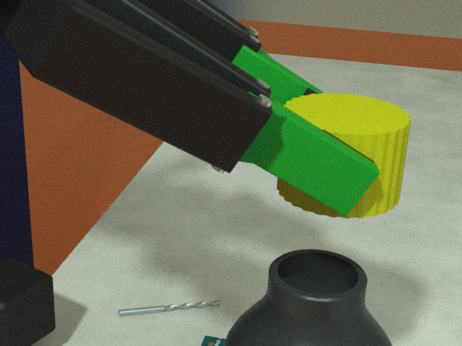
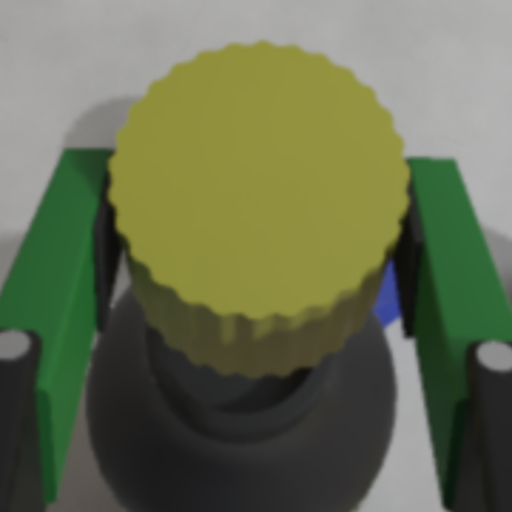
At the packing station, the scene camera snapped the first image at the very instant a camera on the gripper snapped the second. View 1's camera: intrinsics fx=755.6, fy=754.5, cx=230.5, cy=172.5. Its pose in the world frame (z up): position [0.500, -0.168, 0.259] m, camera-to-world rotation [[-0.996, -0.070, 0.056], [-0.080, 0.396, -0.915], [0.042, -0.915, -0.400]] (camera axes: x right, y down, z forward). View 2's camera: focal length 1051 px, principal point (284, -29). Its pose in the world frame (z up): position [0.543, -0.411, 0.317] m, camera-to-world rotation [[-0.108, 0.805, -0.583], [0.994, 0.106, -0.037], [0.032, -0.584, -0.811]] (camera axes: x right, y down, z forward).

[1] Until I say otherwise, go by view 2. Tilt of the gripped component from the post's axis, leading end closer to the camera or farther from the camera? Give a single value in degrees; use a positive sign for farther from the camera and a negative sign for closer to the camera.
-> 0.0

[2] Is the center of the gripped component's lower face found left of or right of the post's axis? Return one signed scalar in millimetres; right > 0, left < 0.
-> 2.6

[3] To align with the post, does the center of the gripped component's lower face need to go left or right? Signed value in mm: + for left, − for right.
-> 2.6

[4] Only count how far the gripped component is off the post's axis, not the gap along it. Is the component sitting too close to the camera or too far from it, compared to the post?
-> Too far

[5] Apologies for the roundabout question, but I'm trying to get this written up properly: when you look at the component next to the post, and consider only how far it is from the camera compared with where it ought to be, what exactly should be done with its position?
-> Move it closer to the camera
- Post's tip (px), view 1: (318, 272)
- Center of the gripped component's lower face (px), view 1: (337, 190)
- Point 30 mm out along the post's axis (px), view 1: (325, 201)
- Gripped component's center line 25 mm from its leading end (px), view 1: (344, 125)
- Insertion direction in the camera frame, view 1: [-0.04, 0.92, 0.40]
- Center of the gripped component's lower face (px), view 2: (257, 244)
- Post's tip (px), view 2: (242, 330)
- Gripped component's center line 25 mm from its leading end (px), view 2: (259, 181)
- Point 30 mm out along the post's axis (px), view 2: (242, 276)
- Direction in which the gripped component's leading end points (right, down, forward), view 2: [-0.03, 0.58, 0.81]
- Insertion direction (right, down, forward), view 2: [-0.03, 0.58, 0.81]
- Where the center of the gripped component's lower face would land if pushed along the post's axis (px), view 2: (255, 312)
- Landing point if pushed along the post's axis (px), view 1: (328, 276)
